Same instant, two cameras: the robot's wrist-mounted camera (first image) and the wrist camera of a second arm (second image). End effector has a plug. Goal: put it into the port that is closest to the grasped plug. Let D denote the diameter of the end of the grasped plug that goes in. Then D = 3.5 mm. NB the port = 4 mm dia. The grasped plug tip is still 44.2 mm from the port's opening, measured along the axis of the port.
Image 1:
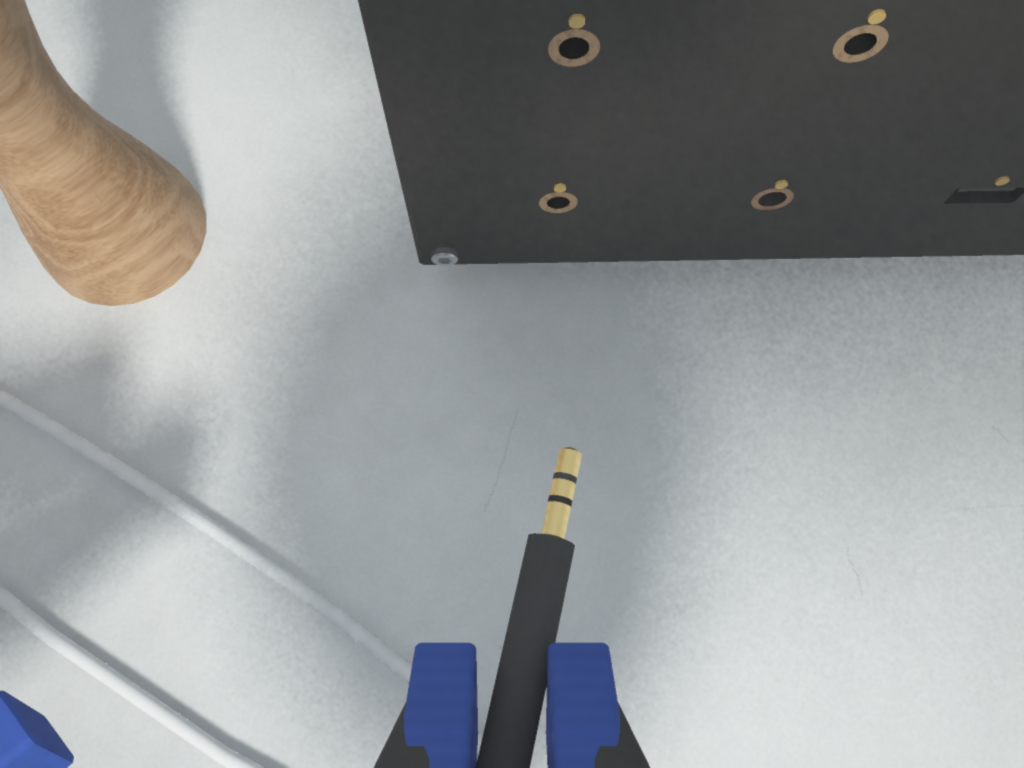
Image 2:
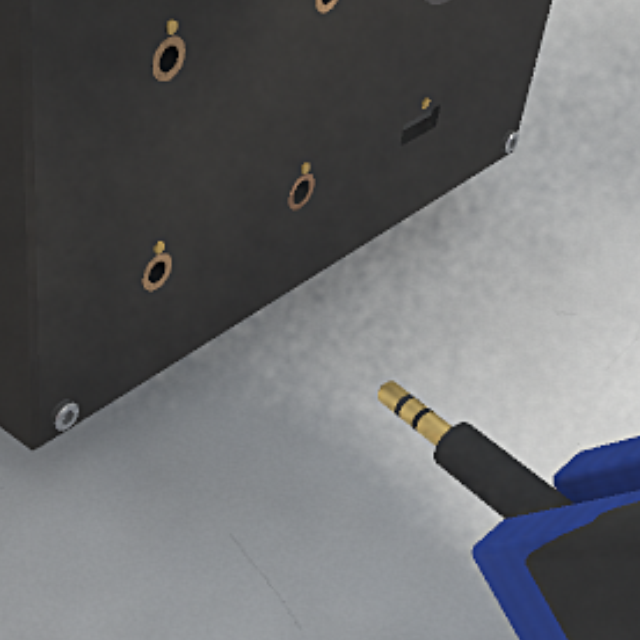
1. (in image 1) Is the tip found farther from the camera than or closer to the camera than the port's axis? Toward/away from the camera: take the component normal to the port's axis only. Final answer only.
Closer
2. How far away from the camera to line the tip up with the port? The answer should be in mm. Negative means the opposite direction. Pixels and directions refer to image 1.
+3
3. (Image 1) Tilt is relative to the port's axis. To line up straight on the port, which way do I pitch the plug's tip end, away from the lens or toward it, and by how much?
Toward the lens, 5.5°
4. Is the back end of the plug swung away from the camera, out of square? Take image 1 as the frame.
No
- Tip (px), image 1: (571, 450)
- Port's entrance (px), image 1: (558, 202)
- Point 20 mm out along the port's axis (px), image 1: (562, 309)
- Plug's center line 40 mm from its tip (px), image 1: (509, 734)
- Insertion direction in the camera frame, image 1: [-0.02, -0.95, 0.32]
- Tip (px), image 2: (384, 389)
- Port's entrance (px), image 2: (157, 272)
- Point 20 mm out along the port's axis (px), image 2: (251, 328)
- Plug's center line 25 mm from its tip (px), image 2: (513, 491)
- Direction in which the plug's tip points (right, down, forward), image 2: [-0.52, -0.50, 0.69]
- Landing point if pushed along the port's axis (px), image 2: (158, 256)
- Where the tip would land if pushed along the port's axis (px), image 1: (559, 193)
